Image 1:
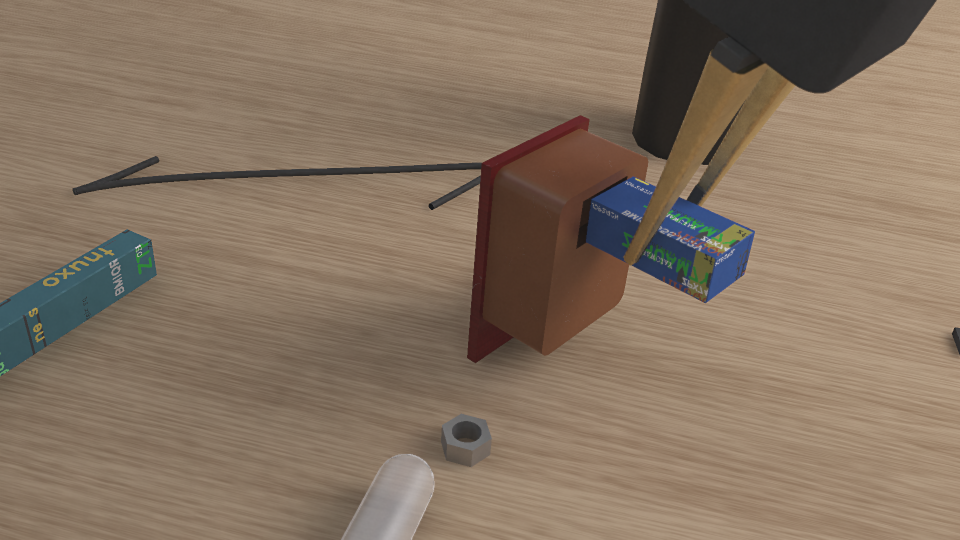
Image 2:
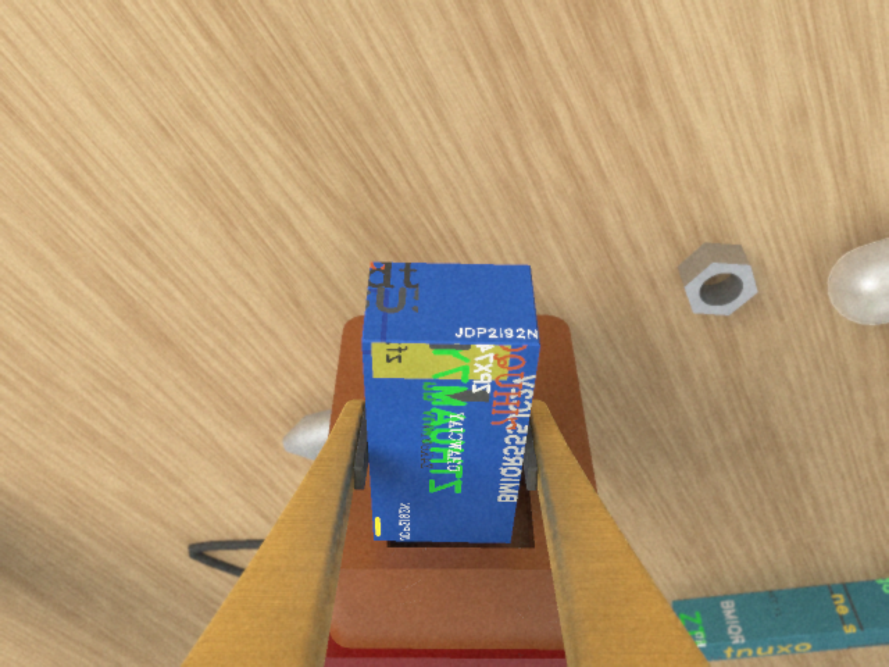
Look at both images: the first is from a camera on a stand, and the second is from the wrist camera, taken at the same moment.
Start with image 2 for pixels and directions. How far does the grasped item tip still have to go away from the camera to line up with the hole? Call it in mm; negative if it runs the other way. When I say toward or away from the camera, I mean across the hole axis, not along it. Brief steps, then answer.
Image 2: tip at x=442, y=501, hole at x=460, y=502
Image 1: tip at x=609, y=208, hole at x=602, y=212
Let g be the gap along the axis, d the offset away from image 2's camera, and s the offset to the right in image 2
s ≈ -4.0 mm
In image 2 it looks 0.1 mm out along the axis: 0.59 g + 0.81 d + 0.01 s = 0.1
In image 1 it looks 2.1 mm out along the axis: 0.9 g + 0.25 d - 0.37 s = 2.1
Solving: g = 0.8 mm, d = -0.4 mm
Answer: 0.4

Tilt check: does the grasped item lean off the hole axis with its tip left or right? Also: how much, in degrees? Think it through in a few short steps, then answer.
Tip at x=442, y=501
50 mm back along its center line: x=448, y=342
If it were straight, that would be at x=441, y=338
The difference has a component of 7.6 px right
At about 5.45 px/mm, that's 7.6 / 5.45 = 1.4 mm
Its back end leans asin(1.4 / 50) = 2° that way, so its tip points left
Answer: Left, 2 deg

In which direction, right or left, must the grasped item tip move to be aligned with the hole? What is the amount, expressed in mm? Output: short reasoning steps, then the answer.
Tip at x=442, y=501, hole at x=460, y=502
Gap along the axis ≈ 0.8 mm
Pushed straight in, it lands at x=442, y=503
Its miss has a component of 17.8 px left
Scale that way ≈ 4.41 px/mm
Offset = 17.8 / 4.41 = 4.0 mm
Answer: Right, 4.0 mm

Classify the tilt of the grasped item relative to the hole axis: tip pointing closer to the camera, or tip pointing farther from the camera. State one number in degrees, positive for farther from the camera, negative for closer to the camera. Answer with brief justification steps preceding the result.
If it were straight, the grasped item would be seen about 36° from end-on
It's seen about 35° from end-on
Its back end leans 36 - 35 = 1° closer to the camera, so its tip points farther from the camera
Answer: 1

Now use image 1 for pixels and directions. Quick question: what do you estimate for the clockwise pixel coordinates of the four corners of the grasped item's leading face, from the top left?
x=590, y=198, x=632, y=176, x=626, y=217, x=585, y=241

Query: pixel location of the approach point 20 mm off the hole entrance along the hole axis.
x=640, y=230

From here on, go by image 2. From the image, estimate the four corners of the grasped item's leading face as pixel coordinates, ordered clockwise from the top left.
x=379, y=462, x=505, y=465, x=510, y=543, x=373, y=541

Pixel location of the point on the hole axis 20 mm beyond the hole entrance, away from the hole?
x=461, y=445

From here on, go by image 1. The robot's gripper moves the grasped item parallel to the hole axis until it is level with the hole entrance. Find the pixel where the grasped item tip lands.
x=607, y=208
